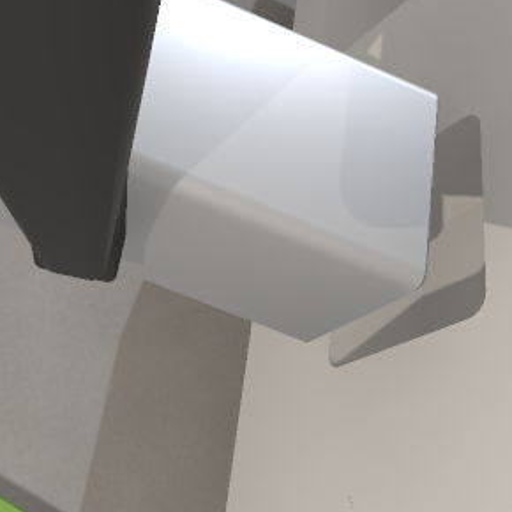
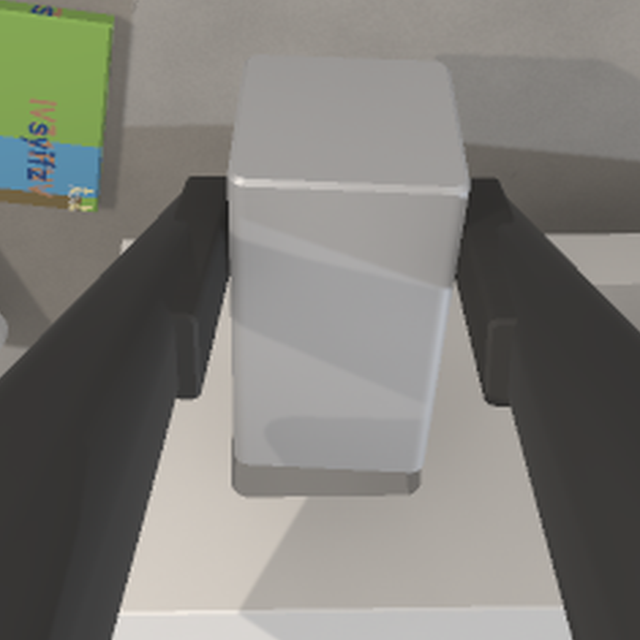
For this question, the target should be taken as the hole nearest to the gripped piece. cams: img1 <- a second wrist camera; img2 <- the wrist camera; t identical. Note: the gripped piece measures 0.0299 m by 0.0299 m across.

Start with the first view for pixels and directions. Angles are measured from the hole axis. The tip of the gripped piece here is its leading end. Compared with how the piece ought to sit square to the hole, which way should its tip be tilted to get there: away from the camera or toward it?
Away from the camera
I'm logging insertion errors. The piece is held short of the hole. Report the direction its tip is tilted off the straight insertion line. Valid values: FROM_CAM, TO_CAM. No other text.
TO_CAM
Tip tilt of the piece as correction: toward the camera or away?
As correction, the tip should be tilted 5.7° away from the camera.
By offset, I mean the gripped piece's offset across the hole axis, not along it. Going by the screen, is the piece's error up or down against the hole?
The error is up on the screen.
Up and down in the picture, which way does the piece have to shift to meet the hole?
Down
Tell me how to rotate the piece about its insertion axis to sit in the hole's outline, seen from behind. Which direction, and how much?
Counterclockwise, 3.5 degrees
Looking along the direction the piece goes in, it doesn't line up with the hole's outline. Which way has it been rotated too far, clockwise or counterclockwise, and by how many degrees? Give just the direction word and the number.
clockwise 3.5
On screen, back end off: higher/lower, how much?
Lower, 2.9°
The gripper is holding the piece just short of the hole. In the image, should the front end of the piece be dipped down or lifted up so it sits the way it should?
down
